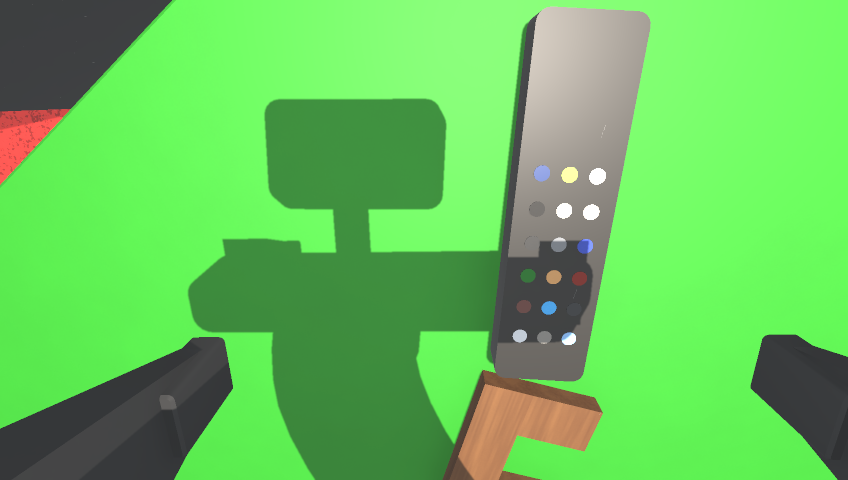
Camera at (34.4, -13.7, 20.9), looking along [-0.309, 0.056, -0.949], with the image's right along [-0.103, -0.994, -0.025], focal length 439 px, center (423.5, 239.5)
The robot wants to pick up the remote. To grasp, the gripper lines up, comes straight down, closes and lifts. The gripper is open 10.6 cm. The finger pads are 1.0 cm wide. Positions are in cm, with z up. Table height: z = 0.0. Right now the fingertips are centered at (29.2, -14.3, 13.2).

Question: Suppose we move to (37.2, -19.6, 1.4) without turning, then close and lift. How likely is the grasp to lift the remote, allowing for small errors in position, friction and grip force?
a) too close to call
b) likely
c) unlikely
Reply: a
